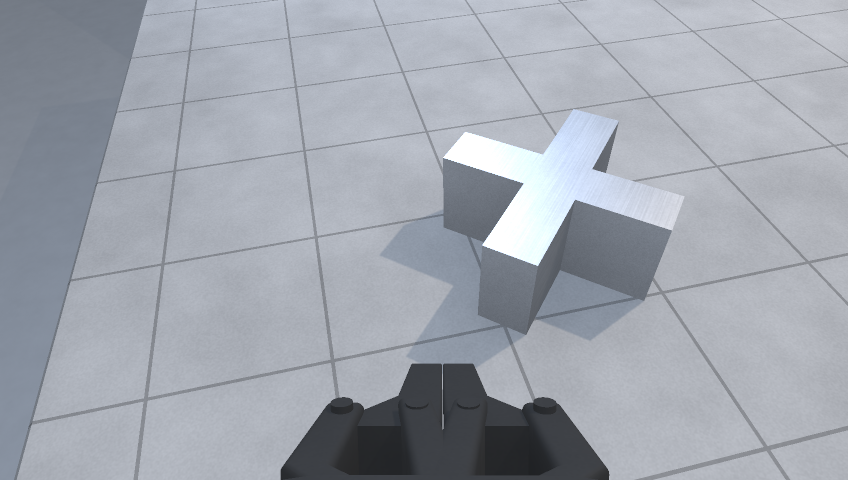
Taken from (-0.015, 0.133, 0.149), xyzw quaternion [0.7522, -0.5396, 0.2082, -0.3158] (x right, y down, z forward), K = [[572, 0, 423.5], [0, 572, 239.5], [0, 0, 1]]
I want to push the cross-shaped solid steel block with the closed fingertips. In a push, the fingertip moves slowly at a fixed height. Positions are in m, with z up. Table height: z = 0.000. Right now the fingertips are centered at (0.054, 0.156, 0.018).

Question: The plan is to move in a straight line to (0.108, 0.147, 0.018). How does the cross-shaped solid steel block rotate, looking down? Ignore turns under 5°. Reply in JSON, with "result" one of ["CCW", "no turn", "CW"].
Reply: {"result": "no turn"}

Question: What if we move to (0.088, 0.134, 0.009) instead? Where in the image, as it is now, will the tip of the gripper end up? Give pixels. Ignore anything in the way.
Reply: (550, 335)

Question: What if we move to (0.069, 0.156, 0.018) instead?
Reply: (460, 349)

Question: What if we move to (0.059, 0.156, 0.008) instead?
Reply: (448, 399)

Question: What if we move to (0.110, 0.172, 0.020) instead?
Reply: (448, 229)

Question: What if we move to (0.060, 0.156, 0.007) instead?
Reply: (449, 398)
